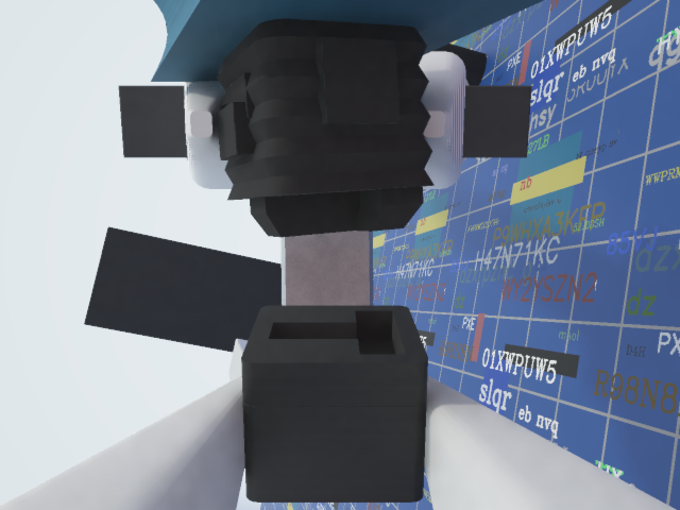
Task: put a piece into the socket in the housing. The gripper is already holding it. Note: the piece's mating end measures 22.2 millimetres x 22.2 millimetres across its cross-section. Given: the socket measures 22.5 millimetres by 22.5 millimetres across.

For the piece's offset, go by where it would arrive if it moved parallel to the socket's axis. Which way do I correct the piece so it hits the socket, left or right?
right

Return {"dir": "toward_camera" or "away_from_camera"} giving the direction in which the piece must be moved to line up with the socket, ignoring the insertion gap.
{"dir": "away_from_camera"}

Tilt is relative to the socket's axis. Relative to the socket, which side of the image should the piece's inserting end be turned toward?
Left

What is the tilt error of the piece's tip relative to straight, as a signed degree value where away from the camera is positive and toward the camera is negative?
-7°

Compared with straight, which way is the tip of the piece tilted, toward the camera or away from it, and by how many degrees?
Toward the camera, 7°

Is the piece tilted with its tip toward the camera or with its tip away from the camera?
It's tilted 7° with its tip toward the camera.
